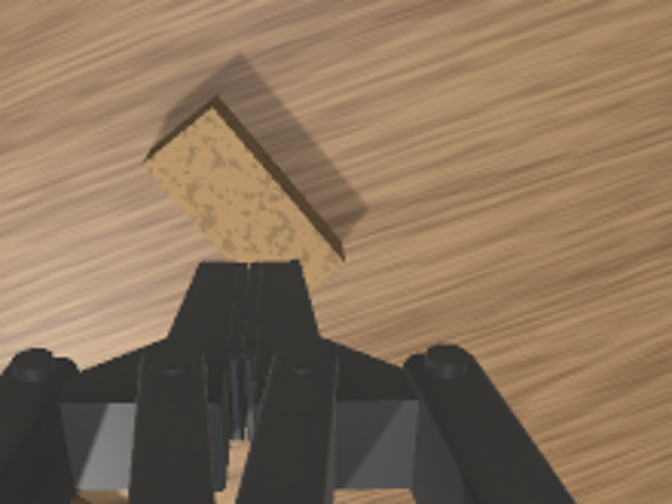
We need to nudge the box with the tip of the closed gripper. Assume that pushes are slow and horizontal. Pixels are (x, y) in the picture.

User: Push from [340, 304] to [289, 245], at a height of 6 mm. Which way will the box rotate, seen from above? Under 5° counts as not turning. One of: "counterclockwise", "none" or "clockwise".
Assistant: none
